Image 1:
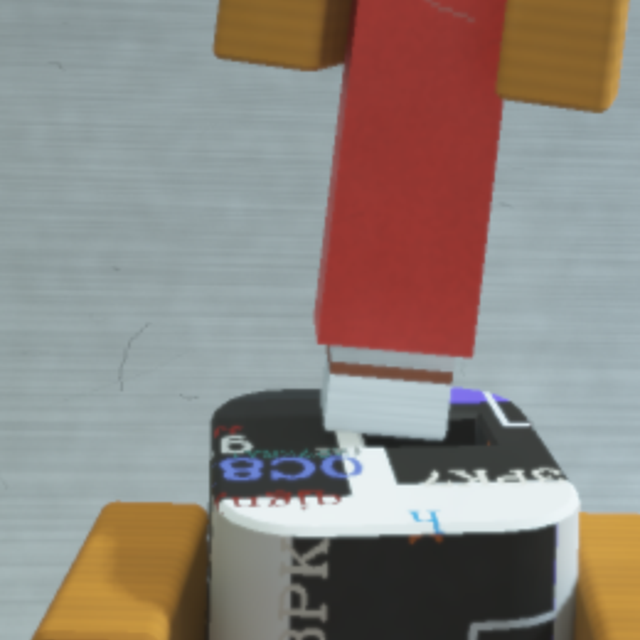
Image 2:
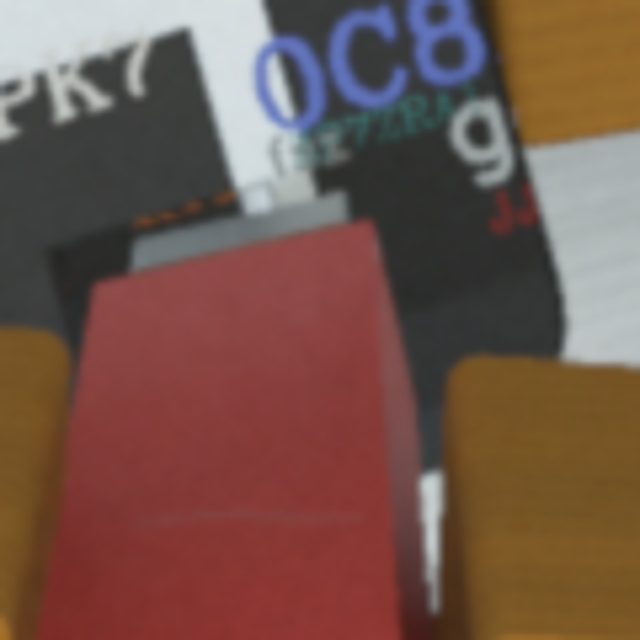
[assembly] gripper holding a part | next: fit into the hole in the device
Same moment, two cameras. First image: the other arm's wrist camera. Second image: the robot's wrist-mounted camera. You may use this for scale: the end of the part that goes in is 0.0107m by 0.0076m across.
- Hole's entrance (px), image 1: [423, 429]
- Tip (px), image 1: [380, 421]
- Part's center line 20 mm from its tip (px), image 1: [407, 200]
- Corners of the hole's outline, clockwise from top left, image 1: [356, 415], [475, 413], [492, 443], [366, 446]
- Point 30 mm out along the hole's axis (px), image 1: [433, 96]
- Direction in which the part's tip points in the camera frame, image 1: [-0.12, 0.99, 0.00]
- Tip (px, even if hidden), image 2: [256, 285]
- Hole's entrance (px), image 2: [181, 297]
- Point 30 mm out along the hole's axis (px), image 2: [217, 532]
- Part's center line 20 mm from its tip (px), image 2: [250, 442]
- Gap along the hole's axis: 0.6 mm
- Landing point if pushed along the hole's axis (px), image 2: [255, 281]
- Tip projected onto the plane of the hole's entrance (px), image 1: [380, 428]
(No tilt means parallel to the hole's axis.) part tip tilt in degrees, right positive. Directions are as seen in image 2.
5
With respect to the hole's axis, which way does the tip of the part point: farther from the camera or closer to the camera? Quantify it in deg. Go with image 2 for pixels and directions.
1° closer
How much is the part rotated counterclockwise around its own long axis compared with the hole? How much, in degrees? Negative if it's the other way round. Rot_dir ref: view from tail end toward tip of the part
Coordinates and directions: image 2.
-3
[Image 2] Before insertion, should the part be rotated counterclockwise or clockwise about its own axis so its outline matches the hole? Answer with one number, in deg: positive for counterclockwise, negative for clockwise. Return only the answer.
3
